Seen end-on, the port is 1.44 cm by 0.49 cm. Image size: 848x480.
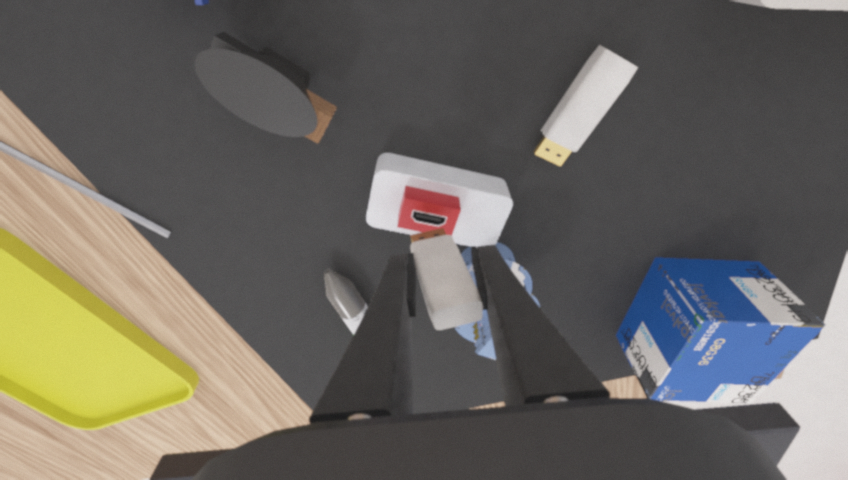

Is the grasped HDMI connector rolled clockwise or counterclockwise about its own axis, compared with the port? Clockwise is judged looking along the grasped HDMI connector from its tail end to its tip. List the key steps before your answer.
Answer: Across its tip, its midline runs from (411, 238) to (443, 231)
Matched to the port, that would run from (411, 233) to (443, 236)
So it's rolled about 20° counterclockwise
=> counterclockwise
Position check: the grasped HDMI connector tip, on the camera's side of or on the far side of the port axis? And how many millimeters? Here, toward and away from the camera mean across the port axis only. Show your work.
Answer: Tip at (427, 235), port at (428, 218)
Gap along the axis ≈ 9.0 mm
Pushed straight in, it lands at (427, 223)
Its miss has a component of 4.4 px away from the camera
Scale that way ≈ 1.92 px/mm
Offset = 4.4 / 1.92 = 2.3 mm
=> far side, 2.3 mm
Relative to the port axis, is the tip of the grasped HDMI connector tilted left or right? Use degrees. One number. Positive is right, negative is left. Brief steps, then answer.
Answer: Tip at (427, 235)
30 mm back along its center line: (444, 280)
If it were straight, that would be at (428, 284)
The difference has a component of 16.8 px right
At about 2.82 px/mm, that's 16.8 / 2.82 = 6.0 mm
Its tail end leans asin(6.0 / 30) = 12° that way, so its tip points left
=> -12
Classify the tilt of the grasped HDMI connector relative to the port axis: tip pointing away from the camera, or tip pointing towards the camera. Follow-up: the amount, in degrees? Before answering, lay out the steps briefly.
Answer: Tip at (427, 235)
30 mm back along its center line: (444, 280)
If it were straight, that would be at (428, 284)
The difference has a component of 2.7 px towards the camera
At about 2.08 px/mm, that's 2.7 / 2.08 = 1.3 mm
Its tail end leans asin(1.3 / 30) = 2° that way, so its tip points away from the camera
=> away, 2°
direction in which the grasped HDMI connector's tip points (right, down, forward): [-0.20, -0.55, 0.81]
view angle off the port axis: 33°
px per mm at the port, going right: 2.3
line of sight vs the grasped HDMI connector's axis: 35°
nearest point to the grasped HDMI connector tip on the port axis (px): (428, 230)
